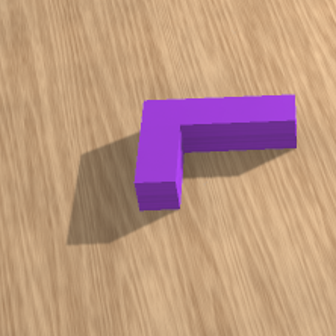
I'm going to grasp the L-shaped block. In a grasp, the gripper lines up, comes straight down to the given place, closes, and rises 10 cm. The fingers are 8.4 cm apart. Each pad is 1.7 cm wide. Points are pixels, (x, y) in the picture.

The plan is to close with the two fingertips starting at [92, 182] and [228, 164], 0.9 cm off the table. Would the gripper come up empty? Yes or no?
No
